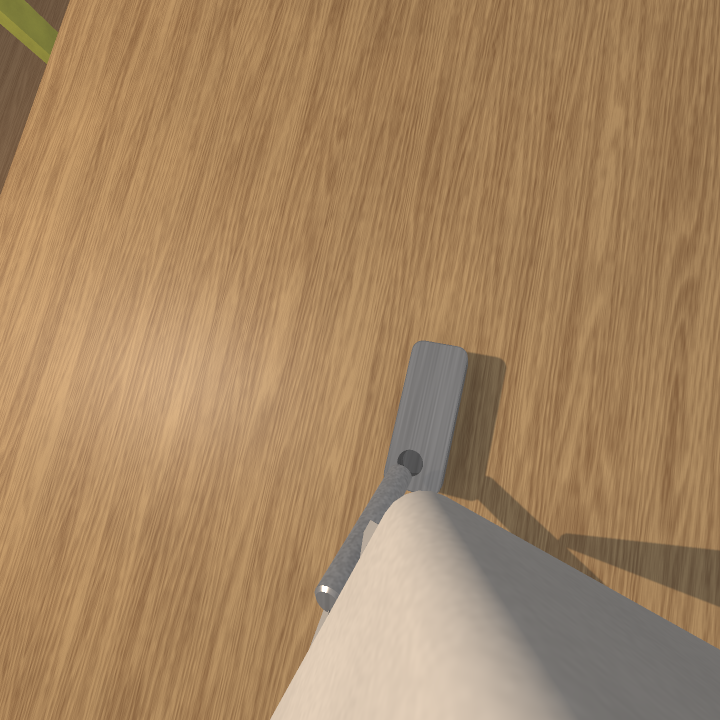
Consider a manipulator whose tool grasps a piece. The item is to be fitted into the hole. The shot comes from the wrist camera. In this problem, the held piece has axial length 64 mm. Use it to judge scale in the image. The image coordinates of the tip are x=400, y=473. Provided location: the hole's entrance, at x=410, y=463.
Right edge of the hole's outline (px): x=423, y=463
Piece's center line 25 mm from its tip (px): x=379, y=512
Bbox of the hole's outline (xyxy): [397, 449, 423, 476]
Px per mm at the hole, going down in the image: 2.2
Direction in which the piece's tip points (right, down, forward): [0.42, -0.33, 0.84]
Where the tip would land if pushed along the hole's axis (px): x=406, y=470

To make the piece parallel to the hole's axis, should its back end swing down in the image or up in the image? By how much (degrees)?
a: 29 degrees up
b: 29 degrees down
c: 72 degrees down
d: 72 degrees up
a

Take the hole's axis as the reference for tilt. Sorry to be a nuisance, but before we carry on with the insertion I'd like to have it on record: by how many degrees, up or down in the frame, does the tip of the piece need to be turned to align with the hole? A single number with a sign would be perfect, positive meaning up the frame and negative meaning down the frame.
-29°

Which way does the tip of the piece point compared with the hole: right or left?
Right

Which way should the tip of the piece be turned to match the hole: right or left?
Left

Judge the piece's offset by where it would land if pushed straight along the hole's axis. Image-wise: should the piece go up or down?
Up

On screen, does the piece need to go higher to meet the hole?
Yes

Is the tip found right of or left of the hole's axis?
Left

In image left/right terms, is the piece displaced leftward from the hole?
Yes
